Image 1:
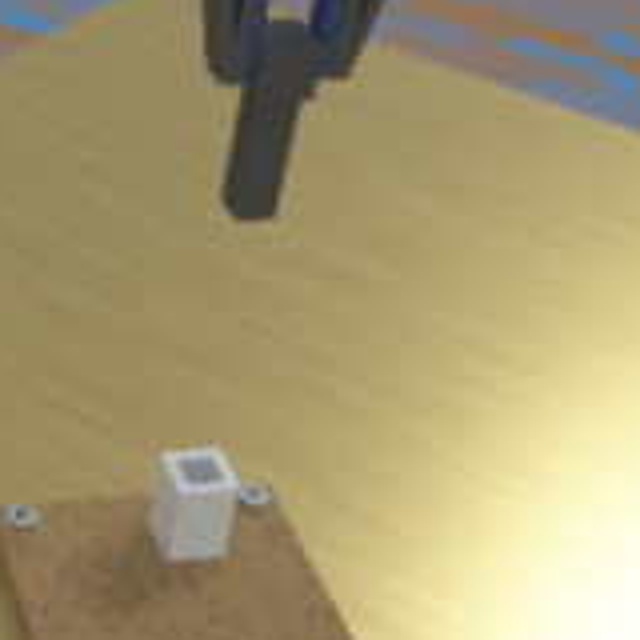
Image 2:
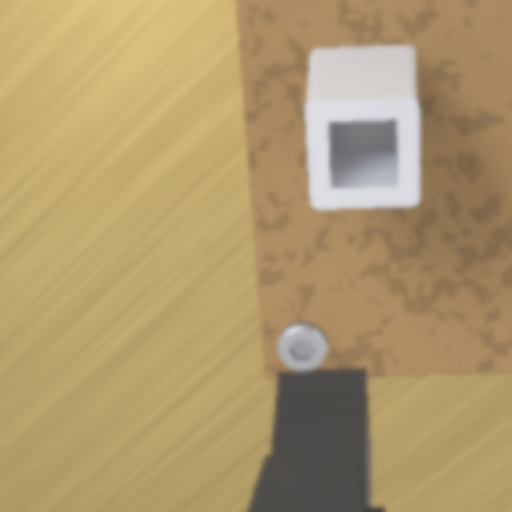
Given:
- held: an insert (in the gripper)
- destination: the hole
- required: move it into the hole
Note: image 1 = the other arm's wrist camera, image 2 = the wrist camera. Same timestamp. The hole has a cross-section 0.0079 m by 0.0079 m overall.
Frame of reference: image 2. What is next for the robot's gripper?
Move the insert 3 mm right. Then push it straight in.
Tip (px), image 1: [247, 211]
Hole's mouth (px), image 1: [200, 470]
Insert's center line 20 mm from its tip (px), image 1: [268, 109]
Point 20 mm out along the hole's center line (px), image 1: [217, 389]
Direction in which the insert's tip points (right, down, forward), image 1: [-0.06, 0.78, 0.62]
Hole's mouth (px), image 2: [363, 154]
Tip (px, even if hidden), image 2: [325, 406]
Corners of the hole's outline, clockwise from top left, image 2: [327, 121], [397, 118], [399, 186], [330, 189]
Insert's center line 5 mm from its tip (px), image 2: [324, 435]
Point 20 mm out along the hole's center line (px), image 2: [362, 228]
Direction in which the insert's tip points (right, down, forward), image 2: [0.02, -0.62, 0.79]
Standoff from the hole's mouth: 57 mm
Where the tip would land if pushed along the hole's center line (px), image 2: [336, 154]
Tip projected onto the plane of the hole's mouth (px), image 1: [195, 460]
